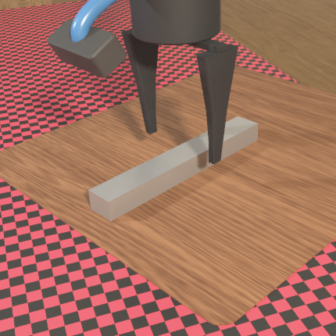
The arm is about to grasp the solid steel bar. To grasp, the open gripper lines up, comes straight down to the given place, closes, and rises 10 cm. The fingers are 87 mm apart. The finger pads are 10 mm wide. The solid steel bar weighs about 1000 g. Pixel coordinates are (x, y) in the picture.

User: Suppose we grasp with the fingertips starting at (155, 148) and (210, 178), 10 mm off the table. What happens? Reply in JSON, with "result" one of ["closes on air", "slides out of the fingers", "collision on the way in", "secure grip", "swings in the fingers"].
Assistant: {"result": "secure grip"}
